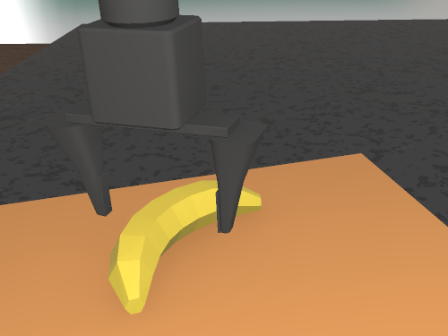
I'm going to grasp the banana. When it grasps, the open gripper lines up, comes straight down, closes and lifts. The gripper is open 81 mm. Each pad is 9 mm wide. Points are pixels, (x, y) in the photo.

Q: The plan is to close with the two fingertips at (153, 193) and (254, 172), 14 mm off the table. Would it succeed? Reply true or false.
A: false
